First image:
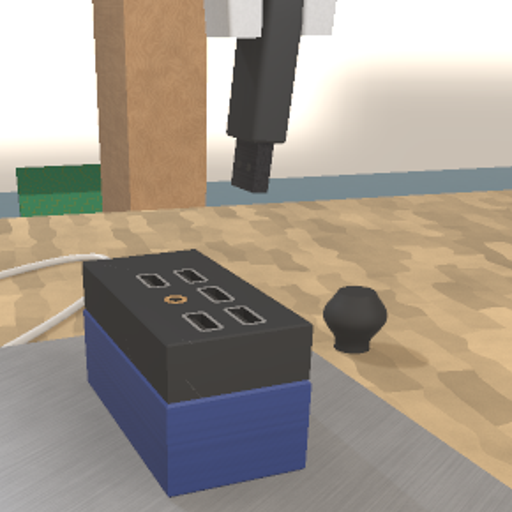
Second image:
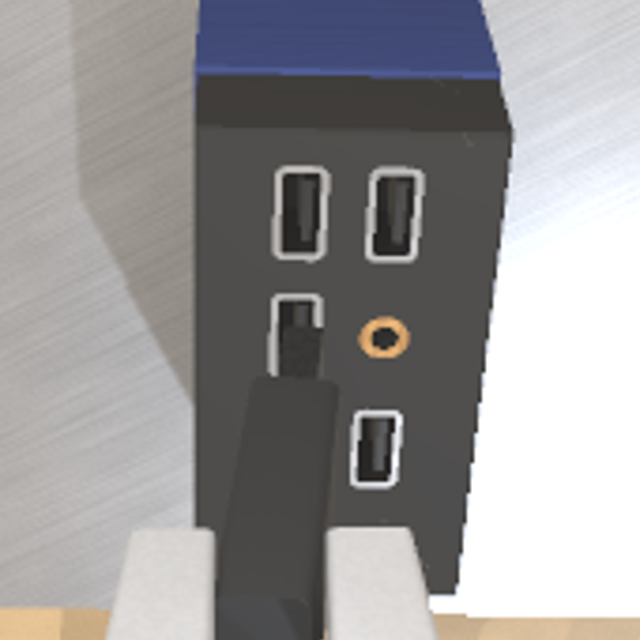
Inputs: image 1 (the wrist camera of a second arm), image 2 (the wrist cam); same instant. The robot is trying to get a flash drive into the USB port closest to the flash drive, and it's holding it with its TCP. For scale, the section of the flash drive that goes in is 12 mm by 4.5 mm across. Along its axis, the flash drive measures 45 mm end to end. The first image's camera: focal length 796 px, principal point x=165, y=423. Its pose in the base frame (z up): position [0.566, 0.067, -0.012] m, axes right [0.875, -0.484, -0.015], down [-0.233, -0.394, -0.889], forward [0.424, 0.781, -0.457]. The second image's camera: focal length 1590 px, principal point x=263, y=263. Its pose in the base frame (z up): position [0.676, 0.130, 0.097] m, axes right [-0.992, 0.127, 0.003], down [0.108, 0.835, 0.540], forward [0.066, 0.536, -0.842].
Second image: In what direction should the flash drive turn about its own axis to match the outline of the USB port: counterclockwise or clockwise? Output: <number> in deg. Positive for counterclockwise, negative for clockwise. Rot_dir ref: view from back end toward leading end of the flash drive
-2

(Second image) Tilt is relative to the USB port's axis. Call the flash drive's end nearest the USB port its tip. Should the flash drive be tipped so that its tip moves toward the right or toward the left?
Its tip should move toward the left.

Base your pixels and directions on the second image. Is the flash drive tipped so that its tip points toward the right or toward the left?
Its tip points toward the right.
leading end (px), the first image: x=248, y=189
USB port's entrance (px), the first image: x=244, y=315
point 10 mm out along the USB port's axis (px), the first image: x=245, y=279
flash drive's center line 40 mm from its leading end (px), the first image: x=270, y=13
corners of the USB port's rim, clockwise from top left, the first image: x=226, y=309, x=243, y=307, x=263, y=321, x=245, y=324
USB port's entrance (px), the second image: x=300, y=214
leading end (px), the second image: x=303, y=367
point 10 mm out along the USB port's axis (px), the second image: x=302, y=254
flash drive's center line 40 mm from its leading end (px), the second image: x=268, y=617
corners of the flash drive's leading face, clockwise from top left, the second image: x=284, y=323, x=323, y=325, x=322, y=409, x=284, y=407
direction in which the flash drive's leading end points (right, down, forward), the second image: [0.10, -0.54, 0.84]
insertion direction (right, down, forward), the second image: [0.00, -0.54, 0.84]
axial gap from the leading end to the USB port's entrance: 33.5 mm
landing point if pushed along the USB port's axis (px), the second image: x=297, y=218
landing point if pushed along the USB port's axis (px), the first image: x=244, y=314

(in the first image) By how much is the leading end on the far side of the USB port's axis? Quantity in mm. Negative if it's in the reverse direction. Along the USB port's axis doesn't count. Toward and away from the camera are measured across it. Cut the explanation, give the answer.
0.7
